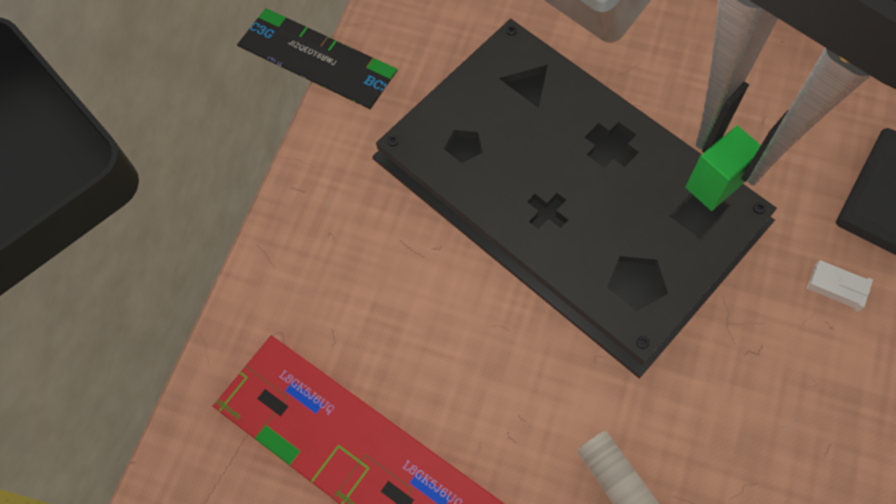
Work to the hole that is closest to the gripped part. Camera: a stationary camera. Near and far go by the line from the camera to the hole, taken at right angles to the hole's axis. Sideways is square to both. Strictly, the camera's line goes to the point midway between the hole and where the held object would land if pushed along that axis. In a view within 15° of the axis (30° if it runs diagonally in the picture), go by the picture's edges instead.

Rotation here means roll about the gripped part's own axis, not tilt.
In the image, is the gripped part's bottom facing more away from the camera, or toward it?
away
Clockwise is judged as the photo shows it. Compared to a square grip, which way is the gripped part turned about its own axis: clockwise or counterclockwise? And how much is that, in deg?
7 deg clockwise
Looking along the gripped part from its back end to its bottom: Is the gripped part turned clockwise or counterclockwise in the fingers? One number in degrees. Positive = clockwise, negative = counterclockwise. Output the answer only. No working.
7
